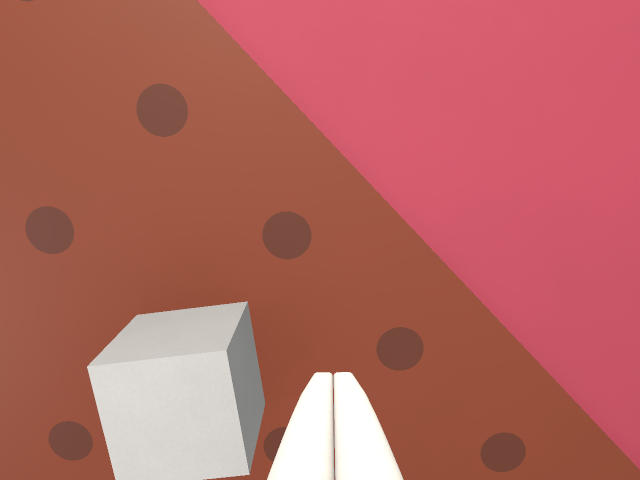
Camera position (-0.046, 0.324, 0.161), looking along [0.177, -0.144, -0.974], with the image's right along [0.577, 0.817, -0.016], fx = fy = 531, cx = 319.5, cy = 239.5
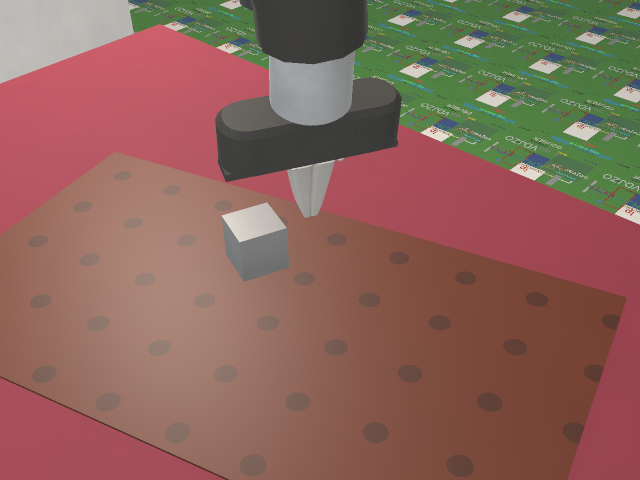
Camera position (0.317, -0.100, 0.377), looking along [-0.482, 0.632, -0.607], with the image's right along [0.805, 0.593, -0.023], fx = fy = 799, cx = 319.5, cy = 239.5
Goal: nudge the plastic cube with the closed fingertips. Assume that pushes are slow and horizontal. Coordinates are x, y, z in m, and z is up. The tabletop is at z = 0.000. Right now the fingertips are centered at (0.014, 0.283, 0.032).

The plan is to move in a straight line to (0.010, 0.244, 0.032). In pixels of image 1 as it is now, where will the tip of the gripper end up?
(207, 457)

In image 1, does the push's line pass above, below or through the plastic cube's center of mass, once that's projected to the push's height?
Below it

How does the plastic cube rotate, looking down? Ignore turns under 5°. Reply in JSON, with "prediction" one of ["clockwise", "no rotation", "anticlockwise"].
{"prediction": "clockwise"}
